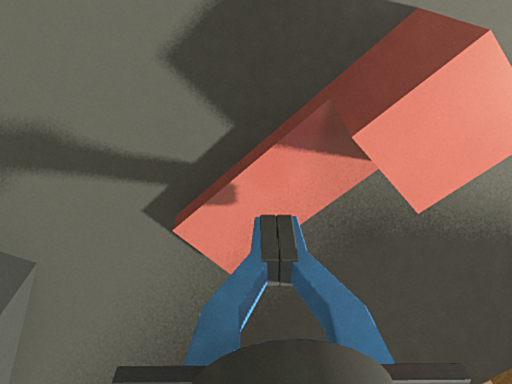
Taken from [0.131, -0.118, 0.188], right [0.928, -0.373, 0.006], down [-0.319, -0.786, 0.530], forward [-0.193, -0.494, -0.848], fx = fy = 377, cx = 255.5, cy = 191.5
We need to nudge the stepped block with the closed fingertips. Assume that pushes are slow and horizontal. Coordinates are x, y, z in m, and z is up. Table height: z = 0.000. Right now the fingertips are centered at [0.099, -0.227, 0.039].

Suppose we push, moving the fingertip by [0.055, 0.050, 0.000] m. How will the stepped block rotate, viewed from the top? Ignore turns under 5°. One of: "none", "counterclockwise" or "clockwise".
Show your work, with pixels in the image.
The push goes from [275, 226] to [361, 93].
In the image, it goes mostly up.
The center of mass is at [356, 142]. Projected to the push's height, it's at [365, 157].
The push's line passes left of the center of mass.
Pushing up, left of the center of mass, turns it clockwise.
Answer: clockwise
